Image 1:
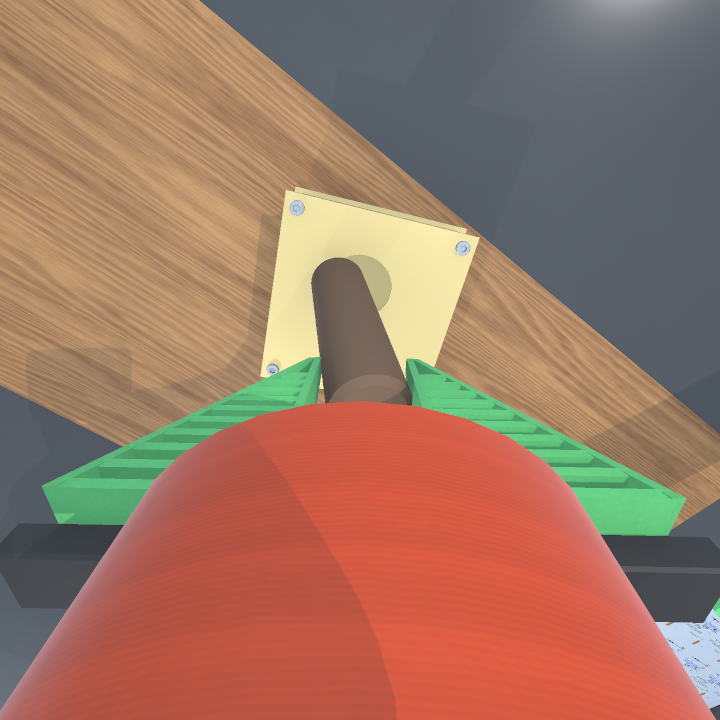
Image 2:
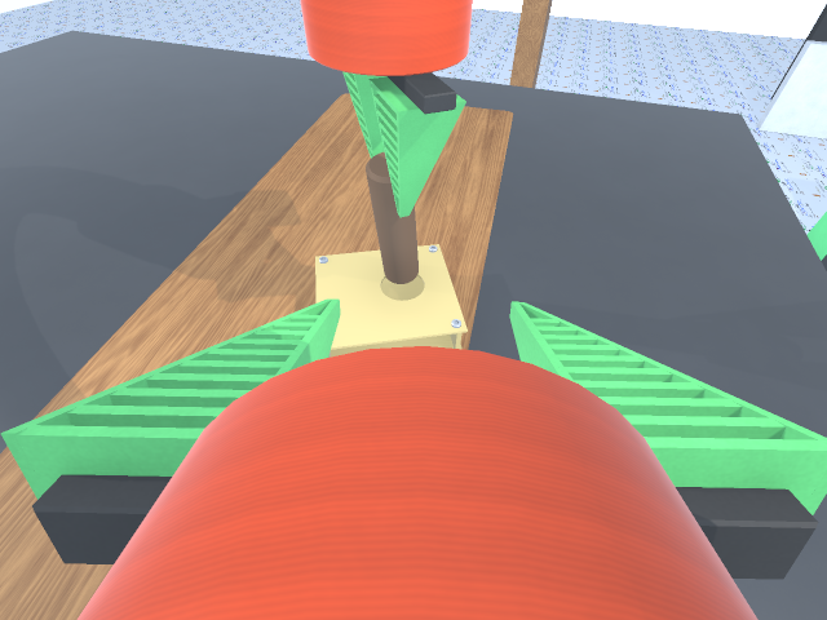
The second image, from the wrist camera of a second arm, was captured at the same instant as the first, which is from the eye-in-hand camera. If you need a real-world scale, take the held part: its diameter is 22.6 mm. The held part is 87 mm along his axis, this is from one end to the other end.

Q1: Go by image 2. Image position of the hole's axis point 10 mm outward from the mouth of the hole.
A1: (402, 273)
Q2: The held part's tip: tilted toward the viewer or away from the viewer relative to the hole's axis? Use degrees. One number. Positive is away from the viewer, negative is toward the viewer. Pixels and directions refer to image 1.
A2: -6
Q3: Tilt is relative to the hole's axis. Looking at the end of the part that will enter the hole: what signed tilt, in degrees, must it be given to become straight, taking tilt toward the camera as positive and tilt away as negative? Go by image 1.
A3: -6°
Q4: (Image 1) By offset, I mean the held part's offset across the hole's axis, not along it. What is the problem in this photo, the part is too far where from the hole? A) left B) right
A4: A
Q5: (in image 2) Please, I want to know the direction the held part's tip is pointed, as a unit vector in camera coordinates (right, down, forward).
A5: [0.03, 0.53, 0.84]
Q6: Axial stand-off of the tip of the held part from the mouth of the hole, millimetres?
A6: 2.3 mm
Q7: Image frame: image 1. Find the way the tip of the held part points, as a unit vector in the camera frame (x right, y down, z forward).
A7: [-0.15, -0.55, 0.82]
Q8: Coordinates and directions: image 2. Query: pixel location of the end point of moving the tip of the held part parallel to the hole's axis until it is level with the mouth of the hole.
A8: (401, 274)
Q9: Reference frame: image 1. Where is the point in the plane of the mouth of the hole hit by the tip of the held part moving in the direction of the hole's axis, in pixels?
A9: (337, 279)
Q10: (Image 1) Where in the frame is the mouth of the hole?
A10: (359, 287)
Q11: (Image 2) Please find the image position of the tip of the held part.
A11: (401, 271)
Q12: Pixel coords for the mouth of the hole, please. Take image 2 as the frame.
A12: (402, 284)
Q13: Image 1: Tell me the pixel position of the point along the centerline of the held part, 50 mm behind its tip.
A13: (352, 340)
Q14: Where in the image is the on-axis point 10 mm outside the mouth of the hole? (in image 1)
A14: (358, 293)
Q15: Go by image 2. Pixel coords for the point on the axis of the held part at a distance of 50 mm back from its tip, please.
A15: (395, 218)
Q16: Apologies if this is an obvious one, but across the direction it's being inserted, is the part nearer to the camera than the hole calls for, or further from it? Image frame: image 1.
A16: nearer
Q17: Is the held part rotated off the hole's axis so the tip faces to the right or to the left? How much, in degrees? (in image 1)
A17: Left, 10°
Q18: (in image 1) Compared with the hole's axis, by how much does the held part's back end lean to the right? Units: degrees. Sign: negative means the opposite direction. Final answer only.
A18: +10
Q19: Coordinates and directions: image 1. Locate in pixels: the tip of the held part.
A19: (337, 281)
